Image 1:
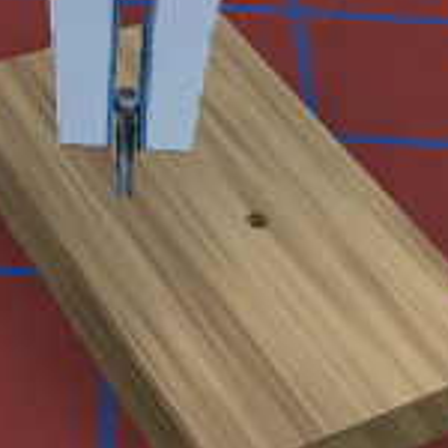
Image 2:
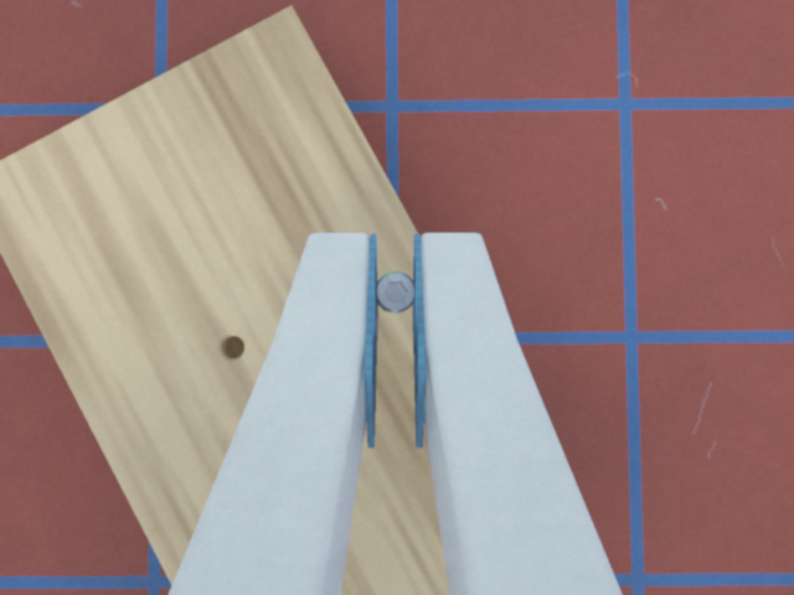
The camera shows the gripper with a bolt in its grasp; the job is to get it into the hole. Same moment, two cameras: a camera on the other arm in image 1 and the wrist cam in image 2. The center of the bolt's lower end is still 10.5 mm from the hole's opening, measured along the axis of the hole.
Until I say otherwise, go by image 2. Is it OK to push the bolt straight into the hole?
Not yet. Tilt the bolt's tail end 2.9 degrees to the left, pivoting on its tip. Move the bolt 24.5 mm to the left and 6.5 mm toward the bottom of the picture. Then push it straight in.
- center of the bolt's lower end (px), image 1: (123, 193)
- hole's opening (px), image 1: (257, 219)
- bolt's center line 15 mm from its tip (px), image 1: (126, 125)
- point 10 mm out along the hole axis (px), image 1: (266, 178)
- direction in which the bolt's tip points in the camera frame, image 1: [-0.01, 0.70, 0.71]
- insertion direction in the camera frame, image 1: [-0.06, 0.70, 0.71]
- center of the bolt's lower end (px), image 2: (389, 302)
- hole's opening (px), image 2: (232, 347)
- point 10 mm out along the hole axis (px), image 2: (215, 348)
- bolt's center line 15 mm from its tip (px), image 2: (393, 295)
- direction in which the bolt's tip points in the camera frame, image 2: [-0.04, 0.06, 1.00]
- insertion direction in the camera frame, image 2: [0.01, 0.06, 1.00]
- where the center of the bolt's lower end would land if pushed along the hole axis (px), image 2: (390, 305)
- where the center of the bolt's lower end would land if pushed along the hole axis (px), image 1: (117, 236)
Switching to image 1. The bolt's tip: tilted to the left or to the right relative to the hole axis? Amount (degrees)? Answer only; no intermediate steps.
2.9 degrees right
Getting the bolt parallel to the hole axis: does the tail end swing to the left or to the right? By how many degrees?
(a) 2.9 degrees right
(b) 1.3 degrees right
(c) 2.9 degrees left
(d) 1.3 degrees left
a
